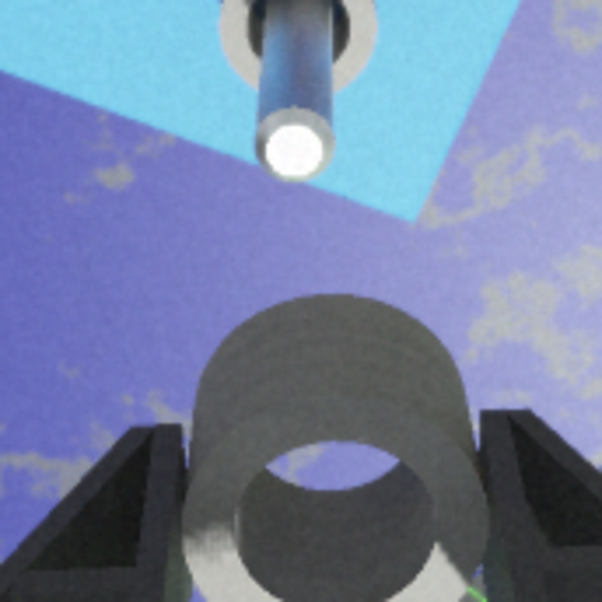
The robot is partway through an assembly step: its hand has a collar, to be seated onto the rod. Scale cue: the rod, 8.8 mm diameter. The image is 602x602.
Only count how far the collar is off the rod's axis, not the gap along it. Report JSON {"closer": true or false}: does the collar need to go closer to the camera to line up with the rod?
{"closer": false}

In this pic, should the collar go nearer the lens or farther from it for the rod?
Farther

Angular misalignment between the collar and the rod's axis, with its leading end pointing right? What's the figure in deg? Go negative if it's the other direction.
-1

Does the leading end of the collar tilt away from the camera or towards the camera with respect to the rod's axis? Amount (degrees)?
away, 1°

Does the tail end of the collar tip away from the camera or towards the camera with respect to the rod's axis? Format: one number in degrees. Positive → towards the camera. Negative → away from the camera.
+1

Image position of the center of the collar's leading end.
x=330, y=413

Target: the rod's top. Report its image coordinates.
x=294, y=151

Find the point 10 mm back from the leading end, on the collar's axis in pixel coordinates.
x=333, y=493

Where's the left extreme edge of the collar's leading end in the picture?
x=193, y=413

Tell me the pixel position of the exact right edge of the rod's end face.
x=321, y=151

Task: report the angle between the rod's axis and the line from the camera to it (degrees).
24°

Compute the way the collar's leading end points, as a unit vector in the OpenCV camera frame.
[-0.03, -0.32, 0.95]

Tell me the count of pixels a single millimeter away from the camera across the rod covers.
8.7

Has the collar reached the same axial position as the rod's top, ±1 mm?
no

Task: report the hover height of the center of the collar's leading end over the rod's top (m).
0.0510 m

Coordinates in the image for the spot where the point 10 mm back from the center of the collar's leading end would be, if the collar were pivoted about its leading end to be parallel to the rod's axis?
x=331, y=494

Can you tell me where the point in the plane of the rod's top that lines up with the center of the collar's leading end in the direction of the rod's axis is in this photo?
x=326, y=141
